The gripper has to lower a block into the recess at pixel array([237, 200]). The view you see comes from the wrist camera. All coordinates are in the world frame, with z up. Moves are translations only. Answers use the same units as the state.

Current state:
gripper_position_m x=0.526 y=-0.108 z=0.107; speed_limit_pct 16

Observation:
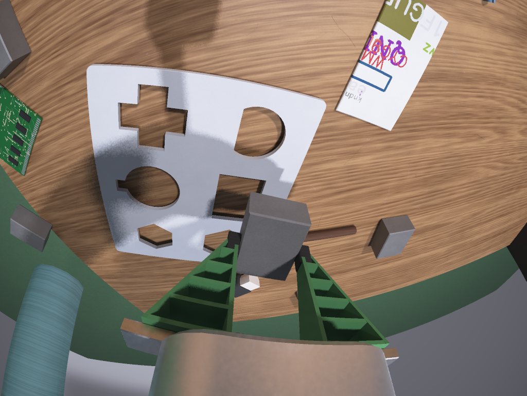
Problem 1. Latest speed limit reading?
16%
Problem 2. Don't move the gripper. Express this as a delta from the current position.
x=0.000 y=0.000 z=0.000
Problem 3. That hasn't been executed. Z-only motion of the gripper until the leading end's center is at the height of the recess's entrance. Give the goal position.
x=0.526 y=-0.108 z=0.064
